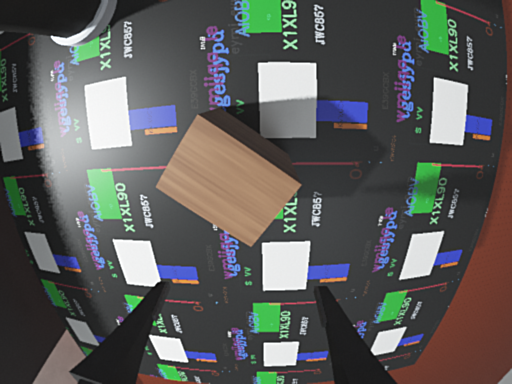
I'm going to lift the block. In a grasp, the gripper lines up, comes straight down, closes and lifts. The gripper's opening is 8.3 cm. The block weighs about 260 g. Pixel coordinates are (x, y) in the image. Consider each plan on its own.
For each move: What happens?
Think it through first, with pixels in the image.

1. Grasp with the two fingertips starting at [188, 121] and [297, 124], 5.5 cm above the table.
Way in: clear.
The fingers overlap it by 3.5 cm from their tips.
They meet a corner or a slope.
That's too steep for friction to hold.
Answer: It slips out as the fingers close.

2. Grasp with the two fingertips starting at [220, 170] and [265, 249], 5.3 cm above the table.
Way in: a finger hits the block at [208, 184].
Answer: A finger hits the block on the way in.
